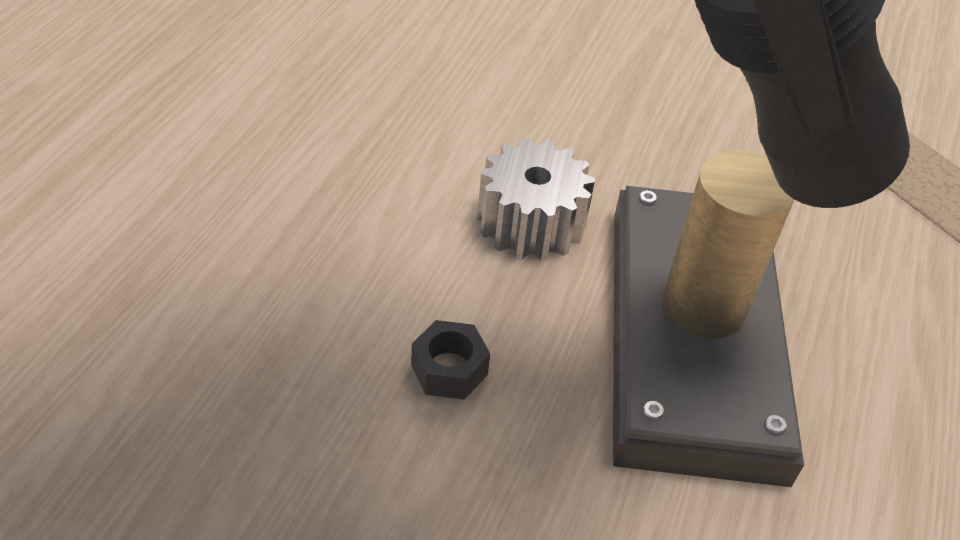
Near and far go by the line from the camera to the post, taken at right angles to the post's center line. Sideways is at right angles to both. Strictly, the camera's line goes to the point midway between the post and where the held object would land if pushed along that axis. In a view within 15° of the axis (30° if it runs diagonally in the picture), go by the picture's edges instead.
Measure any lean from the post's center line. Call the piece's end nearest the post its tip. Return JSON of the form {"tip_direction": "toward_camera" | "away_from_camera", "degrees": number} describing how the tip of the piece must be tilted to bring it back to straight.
{"tip_direction": "toward_camera", "degrees": 20}
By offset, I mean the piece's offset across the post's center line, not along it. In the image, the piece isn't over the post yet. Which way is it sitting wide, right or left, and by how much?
Right, 14.8 mm
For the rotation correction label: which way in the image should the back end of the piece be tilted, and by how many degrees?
Right, 24°
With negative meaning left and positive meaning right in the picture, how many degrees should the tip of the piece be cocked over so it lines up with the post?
-24°
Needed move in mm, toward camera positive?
-1.3 mm
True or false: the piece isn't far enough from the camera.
True
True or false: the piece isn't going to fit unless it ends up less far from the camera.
False
